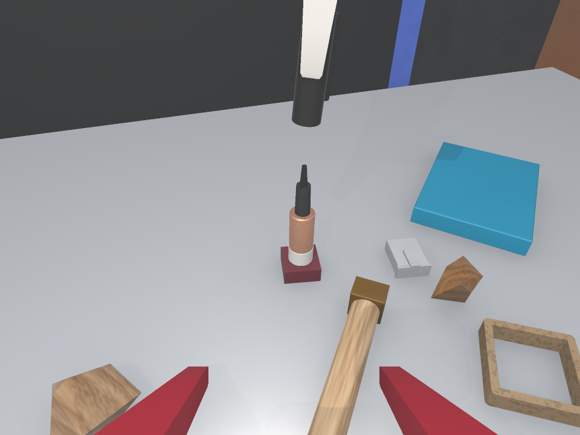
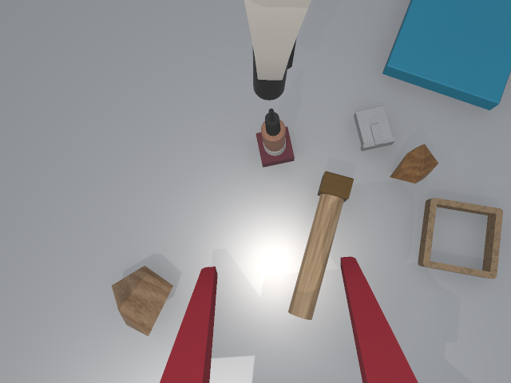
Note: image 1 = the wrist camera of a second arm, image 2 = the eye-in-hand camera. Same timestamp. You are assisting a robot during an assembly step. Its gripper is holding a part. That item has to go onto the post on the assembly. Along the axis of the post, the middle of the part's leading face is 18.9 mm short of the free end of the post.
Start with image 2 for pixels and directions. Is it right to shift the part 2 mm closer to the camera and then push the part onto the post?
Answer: No. Swing the part's upper end 5° left and 4° closer to the camera, pivoting on its lower end. Then make that move, and push it straight on.
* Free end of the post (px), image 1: x=304, y=165
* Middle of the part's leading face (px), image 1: x=306, y=121
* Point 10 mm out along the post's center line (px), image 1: x=305, y=144
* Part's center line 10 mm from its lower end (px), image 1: x=309, y=96
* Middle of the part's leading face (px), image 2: x=268, y=86
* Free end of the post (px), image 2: x=271, y=110
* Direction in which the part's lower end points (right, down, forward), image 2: [0.00, 0.23, 0.97]
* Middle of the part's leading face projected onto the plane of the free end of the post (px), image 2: x=270, y=105
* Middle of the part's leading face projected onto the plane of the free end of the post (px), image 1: x=304, y=162
